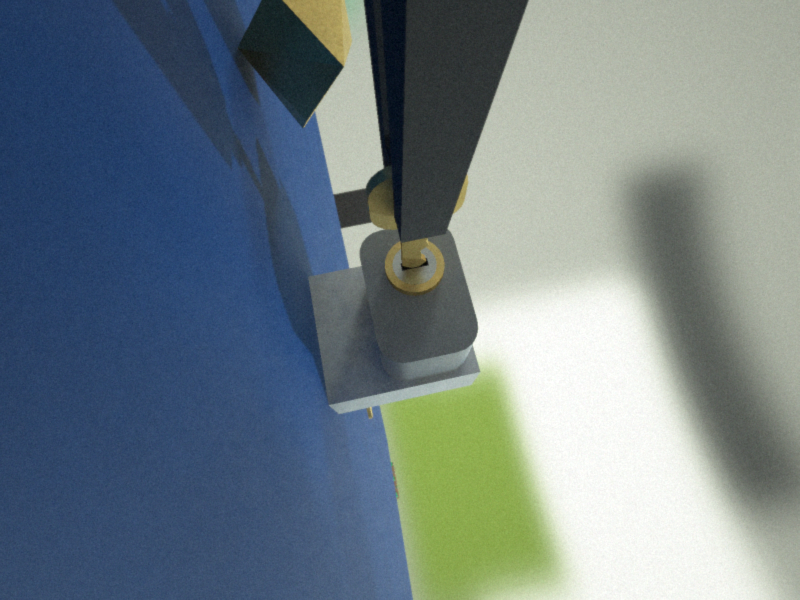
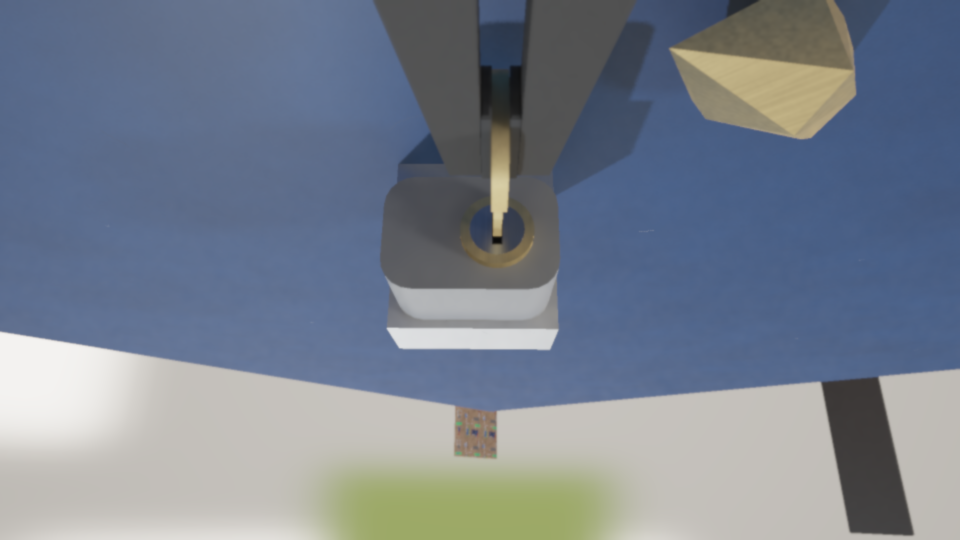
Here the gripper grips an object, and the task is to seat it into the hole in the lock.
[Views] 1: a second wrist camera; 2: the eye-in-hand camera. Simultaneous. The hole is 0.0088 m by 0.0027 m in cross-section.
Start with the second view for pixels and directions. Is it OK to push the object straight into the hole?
Yes. It's lined up and straight, so guide it straight in.
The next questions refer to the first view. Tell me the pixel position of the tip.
[414, 264]
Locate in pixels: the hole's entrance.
[414, 264]
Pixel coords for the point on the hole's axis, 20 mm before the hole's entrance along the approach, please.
[415, 234]
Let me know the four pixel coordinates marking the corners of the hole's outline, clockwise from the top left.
[400, 263], [427, 258], [428, 265], [402, 270]
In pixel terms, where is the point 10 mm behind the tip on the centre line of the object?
[414, 250]
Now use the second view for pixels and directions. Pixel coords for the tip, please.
[497, 228]
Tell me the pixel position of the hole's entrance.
[497, 228]
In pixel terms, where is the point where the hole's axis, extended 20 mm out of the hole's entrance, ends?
[498, 192]
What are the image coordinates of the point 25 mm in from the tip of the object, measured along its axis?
[498, 180]
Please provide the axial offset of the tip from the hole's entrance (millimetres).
0.2
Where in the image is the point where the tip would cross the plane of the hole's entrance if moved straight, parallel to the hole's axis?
[497, 228]
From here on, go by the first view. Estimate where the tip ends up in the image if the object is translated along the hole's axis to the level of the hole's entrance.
[414, 264]
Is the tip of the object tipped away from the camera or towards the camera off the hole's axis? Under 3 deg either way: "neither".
neither
